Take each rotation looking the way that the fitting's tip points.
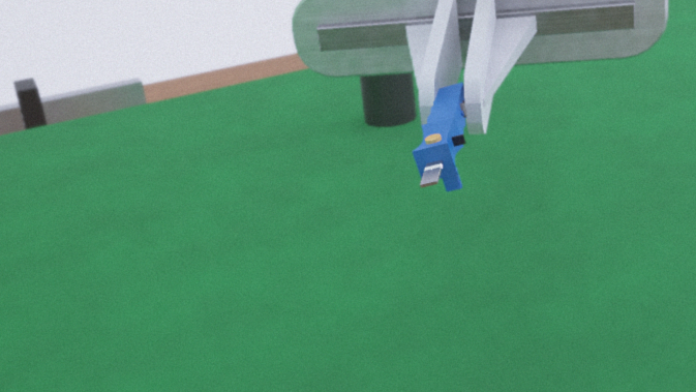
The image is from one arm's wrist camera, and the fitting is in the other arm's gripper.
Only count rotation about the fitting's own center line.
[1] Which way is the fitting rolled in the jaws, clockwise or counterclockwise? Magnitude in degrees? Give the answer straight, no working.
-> clockwise, 11.8°
